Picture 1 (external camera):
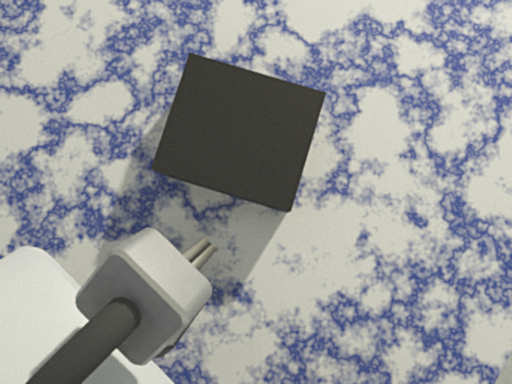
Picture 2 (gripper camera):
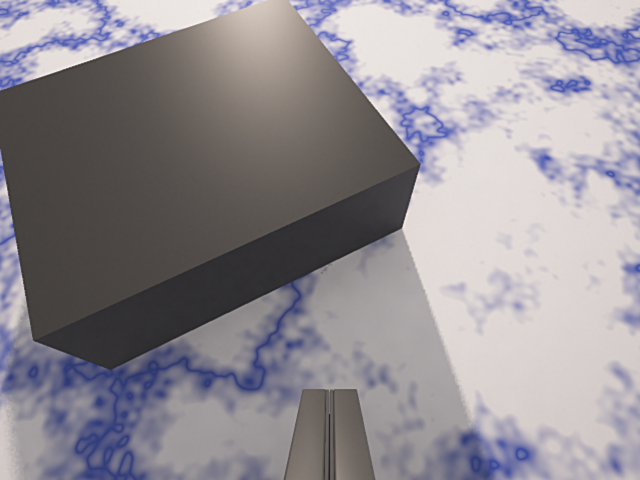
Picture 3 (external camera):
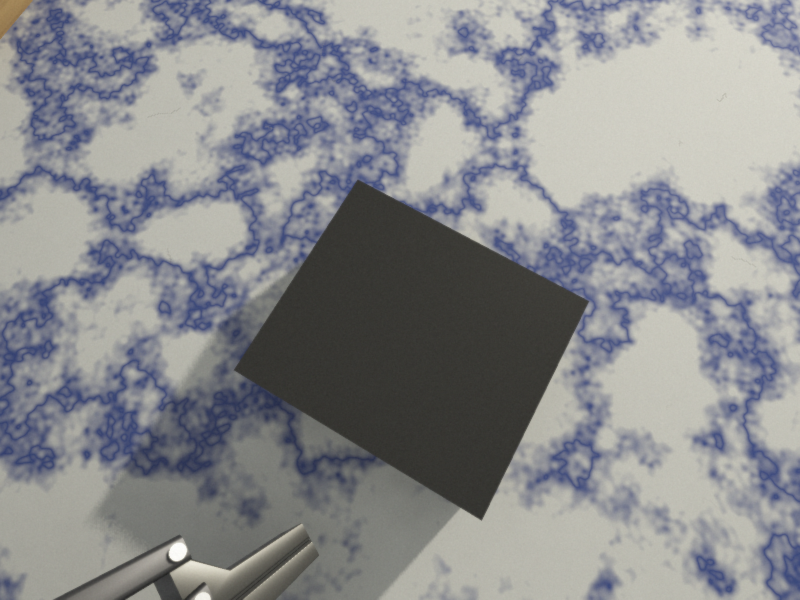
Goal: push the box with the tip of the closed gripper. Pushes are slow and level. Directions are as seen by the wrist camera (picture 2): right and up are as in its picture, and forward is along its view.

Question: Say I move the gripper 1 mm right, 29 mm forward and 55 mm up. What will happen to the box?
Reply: It slides, and turns counterclockwise by about 20° (seen from above).

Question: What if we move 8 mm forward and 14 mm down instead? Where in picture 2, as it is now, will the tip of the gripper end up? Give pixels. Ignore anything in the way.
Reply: [329, 466]

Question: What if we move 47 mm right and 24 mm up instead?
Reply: [534, 316]

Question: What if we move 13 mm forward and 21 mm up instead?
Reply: [329, 319]
